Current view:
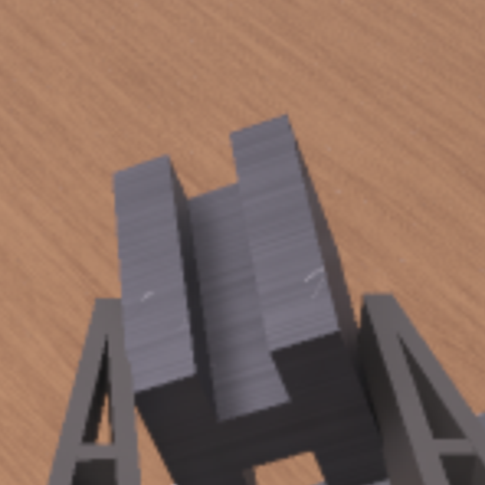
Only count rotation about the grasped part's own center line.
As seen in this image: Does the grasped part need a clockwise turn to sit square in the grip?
Yes

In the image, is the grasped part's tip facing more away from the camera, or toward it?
Away

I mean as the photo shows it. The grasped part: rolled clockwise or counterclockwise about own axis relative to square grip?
Counterclockwise

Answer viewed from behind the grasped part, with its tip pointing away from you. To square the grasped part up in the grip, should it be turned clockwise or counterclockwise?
Clockwise
